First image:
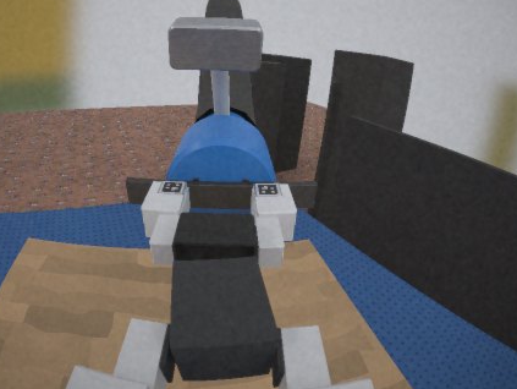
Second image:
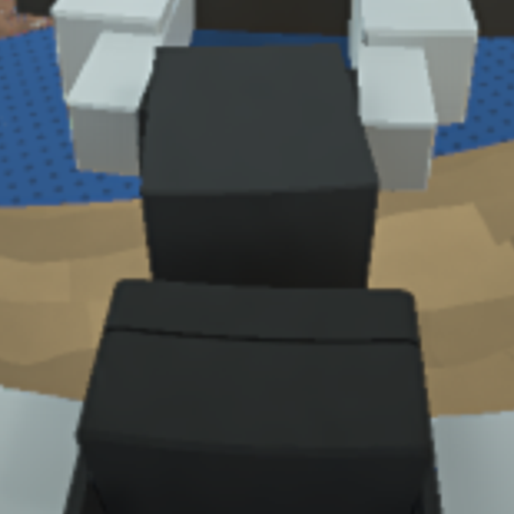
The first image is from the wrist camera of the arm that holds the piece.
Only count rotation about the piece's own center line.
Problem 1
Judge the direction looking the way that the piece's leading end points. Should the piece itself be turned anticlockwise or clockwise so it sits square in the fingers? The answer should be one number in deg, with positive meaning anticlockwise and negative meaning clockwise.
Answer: 0

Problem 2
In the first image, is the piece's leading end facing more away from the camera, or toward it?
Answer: Away

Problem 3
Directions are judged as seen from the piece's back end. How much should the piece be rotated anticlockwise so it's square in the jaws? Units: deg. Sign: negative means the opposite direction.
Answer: 0
